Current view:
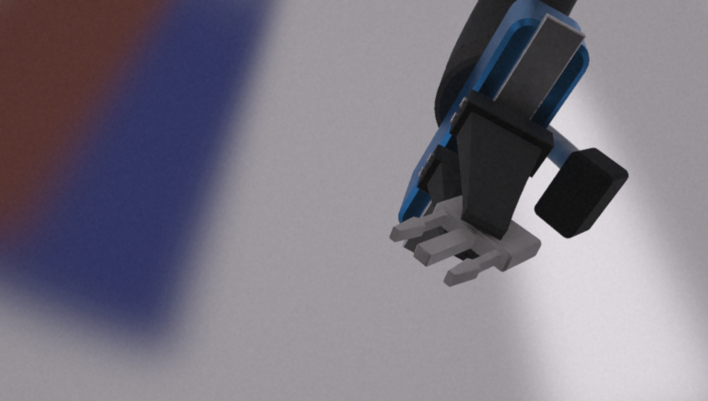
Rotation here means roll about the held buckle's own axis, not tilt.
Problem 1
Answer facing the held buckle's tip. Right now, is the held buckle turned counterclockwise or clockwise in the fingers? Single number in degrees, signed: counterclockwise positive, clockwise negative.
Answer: 7
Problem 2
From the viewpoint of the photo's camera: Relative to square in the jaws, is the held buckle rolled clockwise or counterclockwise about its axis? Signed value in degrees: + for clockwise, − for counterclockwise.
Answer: -7
